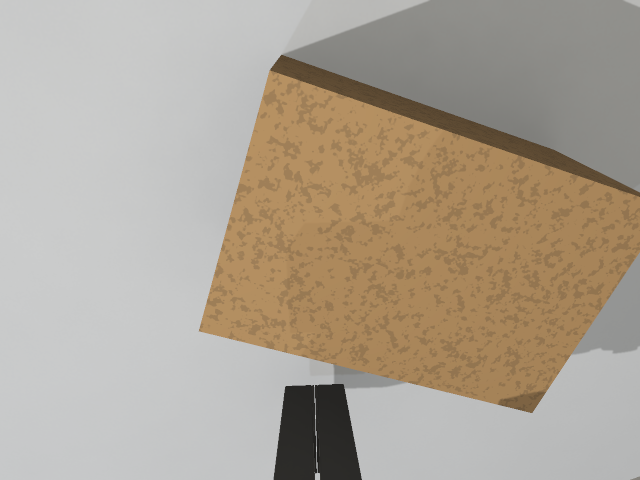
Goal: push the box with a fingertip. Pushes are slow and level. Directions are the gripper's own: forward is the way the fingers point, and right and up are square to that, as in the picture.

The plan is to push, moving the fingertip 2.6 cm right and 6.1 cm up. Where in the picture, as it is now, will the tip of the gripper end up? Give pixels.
(410, 223)

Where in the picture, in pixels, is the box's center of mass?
(402, 227)

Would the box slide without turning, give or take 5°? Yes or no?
No

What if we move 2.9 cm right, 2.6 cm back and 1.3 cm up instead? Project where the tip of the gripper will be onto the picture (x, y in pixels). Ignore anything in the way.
(430, 437)
